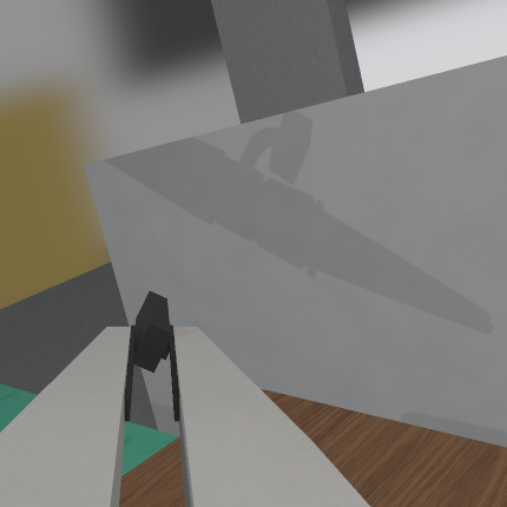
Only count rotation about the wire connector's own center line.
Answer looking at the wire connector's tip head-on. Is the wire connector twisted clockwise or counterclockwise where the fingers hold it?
Counterclockwise
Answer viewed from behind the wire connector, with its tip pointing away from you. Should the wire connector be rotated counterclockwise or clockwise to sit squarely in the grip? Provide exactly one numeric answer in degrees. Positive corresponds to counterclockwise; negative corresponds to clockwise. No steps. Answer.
25
